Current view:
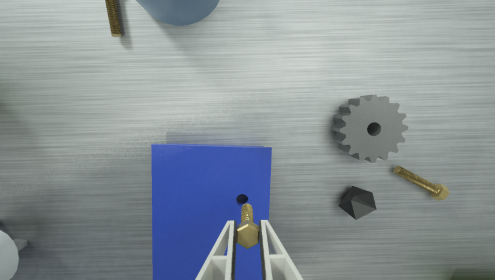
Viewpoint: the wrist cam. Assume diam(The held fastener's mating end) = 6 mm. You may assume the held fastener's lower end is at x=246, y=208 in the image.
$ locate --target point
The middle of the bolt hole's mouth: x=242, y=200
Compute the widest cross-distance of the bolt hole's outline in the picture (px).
13 px

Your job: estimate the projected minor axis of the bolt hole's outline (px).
12 px

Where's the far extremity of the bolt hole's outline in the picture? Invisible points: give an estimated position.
x=242, y=206

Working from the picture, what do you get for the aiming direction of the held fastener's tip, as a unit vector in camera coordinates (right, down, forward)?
[-0.01, -0.08, 1.00]

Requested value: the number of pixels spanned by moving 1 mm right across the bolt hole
1.7

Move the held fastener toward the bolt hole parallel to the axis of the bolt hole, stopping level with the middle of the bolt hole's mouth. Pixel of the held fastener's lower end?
x=246, y=198

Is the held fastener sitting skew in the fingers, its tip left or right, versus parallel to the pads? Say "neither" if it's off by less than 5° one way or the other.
neither

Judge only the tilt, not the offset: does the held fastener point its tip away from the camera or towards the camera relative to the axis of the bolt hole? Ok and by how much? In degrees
Away, 3°

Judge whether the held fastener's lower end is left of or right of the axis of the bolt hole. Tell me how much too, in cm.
Right, 0.27 cm

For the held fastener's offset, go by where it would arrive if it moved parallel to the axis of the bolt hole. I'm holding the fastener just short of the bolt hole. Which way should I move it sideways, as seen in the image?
Left.

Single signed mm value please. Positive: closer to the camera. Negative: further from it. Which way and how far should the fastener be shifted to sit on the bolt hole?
-1.1

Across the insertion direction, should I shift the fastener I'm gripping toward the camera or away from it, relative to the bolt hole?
I should shift it away from the camera.
